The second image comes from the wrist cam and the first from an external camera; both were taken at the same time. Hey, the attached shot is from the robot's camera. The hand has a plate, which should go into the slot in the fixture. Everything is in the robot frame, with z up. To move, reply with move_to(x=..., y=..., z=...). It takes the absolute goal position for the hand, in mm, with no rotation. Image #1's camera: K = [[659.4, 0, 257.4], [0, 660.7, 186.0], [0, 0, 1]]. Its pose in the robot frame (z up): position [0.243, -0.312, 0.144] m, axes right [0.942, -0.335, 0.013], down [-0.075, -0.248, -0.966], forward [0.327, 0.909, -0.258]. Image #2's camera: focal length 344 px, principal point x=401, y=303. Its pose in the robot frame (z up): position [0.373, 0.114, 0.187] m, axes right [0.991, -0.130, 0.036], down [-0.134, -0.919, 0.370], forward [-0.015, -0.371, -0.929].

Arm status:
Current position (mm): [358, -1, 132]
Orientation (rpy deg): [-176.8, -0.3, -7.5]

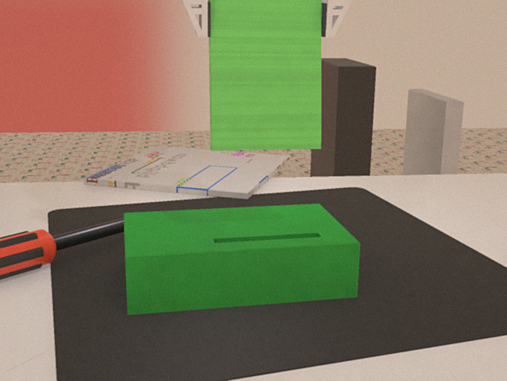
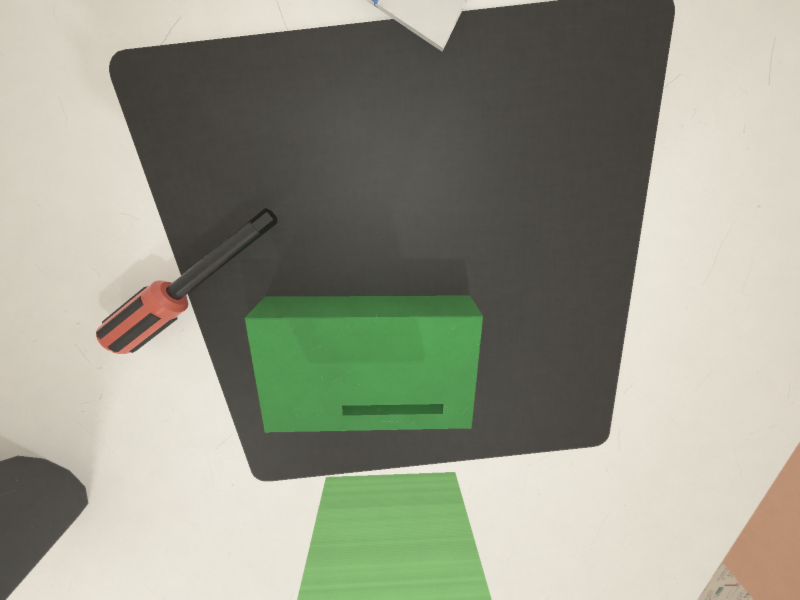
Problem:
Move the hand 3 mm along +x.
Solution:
move_to(x=361, y=-1, z=132)
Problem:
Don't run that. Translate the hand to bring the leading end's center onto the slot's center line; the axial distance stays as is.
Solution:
move_to(x=359, y=-2, z=132)
